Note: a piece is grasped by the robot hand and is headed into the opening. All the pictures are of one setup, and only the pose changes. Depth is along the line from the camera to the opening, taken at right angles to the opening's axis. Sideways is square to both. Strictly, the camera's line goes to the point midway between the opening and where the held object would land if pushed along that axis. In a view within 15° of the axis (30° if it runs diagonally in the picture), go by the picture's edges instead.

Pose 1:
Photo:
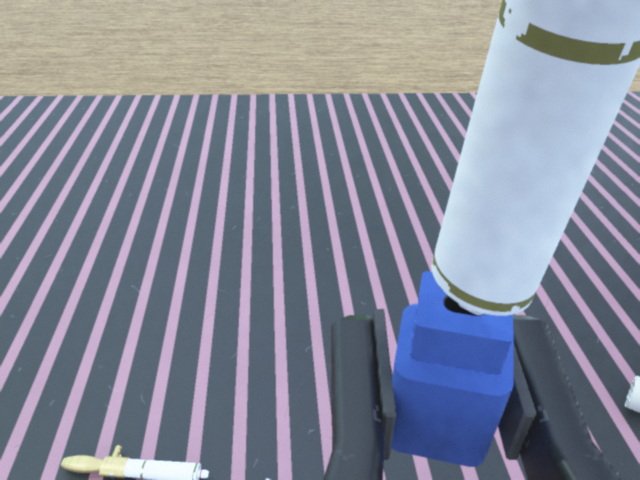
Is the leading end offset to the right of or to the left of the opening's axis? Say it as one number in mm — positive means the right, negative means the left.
0.6
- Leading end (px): x=471, y=305

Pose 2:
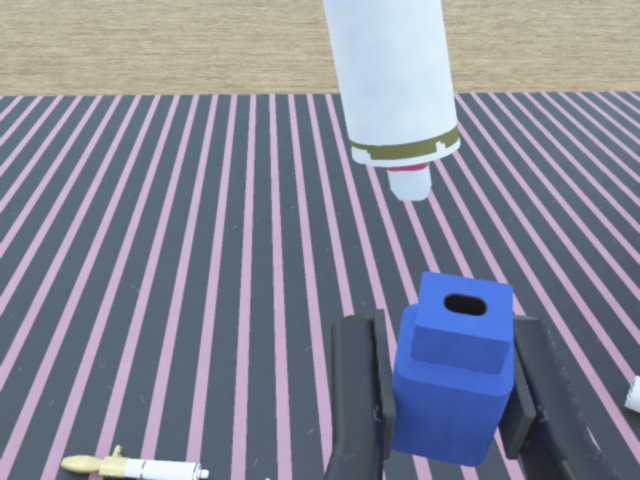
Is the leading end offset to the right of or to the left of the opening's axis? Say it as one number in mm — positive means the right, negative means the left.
-6.5
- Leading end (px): x=412, y=197

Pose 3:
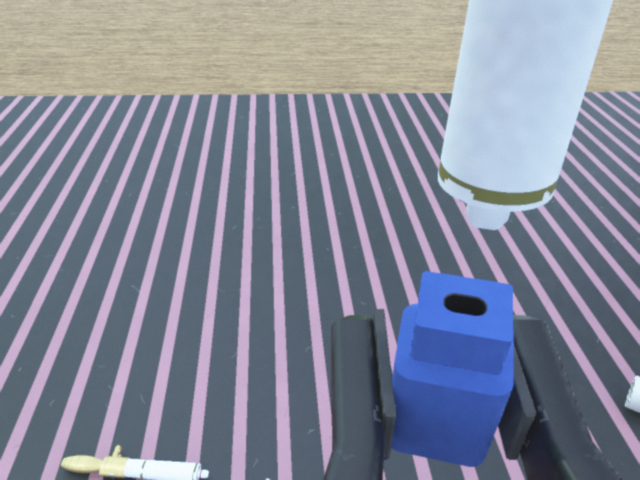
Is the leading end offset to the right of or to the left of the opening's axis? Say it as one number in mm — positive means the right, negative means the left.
0.0
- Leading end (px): x=484, y=223

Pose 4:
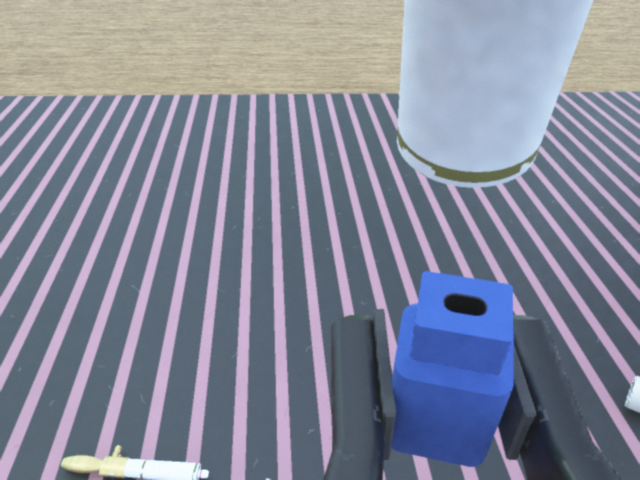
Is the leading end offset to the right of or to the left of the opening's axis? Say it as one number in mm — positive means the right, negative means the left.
-2.7
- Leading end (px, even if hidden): x=458, y=177

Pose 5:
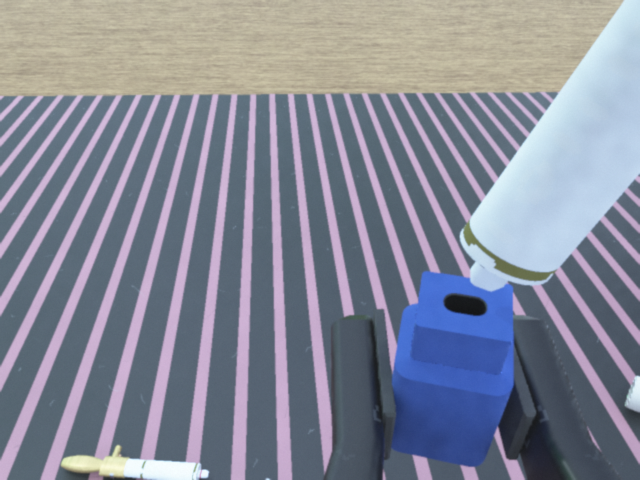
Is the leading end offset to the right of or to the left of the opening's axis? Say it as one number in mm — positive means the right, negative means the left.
1.1
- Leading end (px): x=482, y=283

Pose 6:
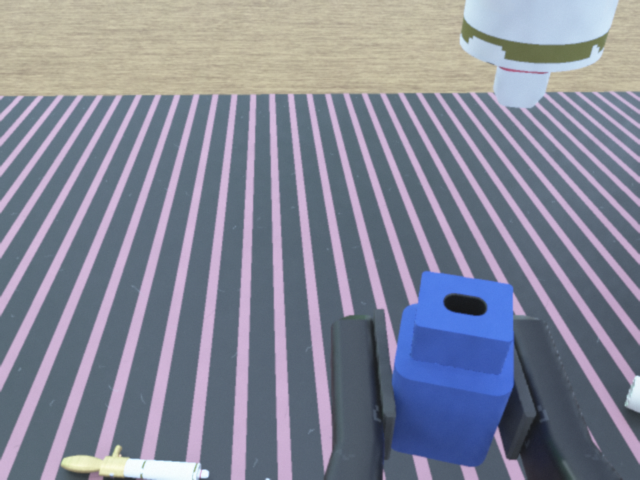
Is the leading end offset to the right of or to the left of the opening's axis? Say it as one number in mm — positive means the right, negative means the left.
0.1
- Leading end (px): x=516, y=102

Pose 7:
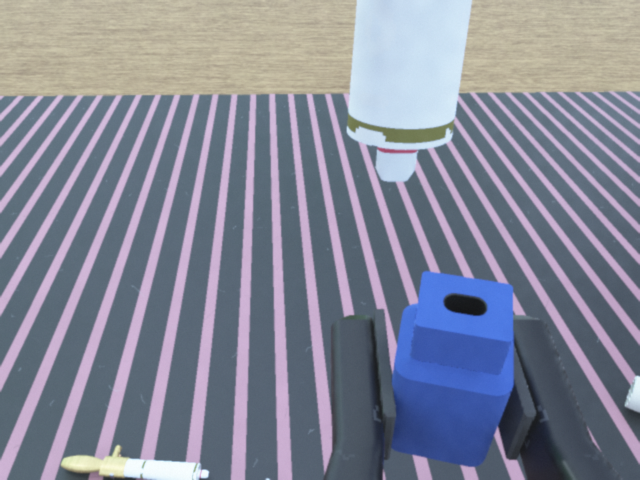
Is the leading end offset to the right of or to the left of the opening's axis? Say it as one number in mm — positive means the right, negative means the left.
-8.5
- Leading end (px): x=394, y=178

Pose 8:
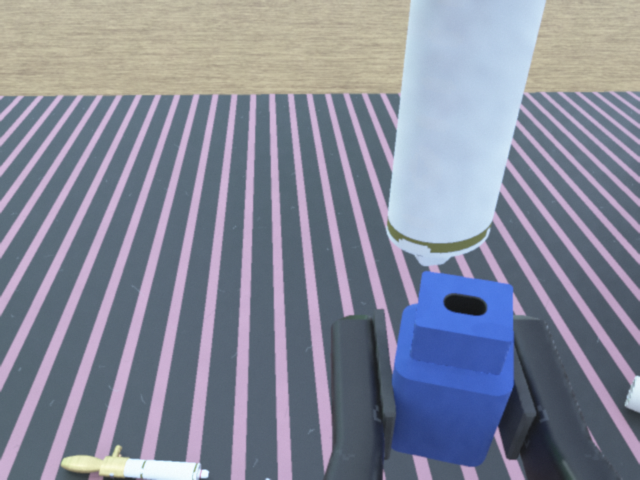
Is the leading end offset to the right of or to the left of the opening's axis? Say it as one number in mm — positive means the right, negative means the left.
-3.9
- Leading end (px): x=432, y=259
